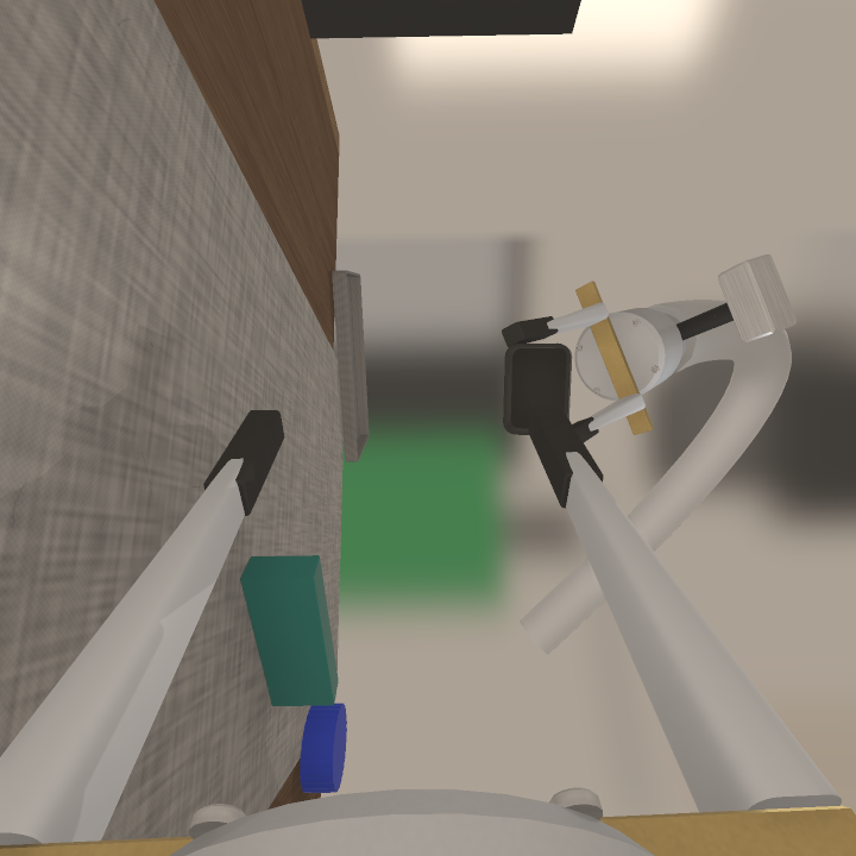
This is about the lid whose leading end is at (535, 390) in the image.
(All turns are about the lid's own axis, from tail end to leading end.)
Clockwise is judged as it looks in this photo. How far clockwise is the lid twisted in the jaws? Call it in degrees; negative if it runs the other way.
23.7
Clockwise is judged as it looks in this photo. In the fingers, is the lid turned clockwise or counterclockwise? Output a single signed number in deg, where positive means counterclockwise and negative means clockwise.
-23.7
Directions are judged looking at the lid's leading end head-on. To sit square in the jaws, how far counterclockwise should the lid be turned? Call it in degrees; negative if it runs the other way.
23.7
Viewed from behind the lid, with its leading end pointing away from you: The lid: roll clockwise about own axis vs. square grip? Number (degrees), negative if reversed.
-23.7
